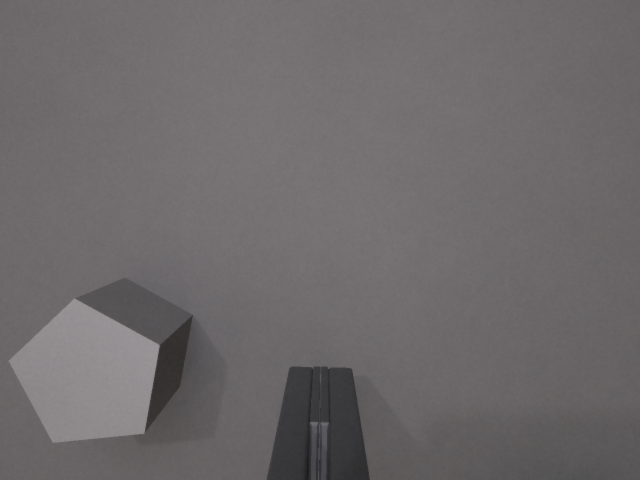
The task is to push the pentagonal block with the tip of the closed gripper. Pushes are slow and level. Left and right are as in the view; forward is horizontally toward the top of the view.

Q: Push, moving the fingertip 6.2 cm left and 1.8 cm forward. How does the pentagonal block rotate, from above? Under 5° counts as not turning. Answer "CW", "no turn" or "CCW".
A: CCW
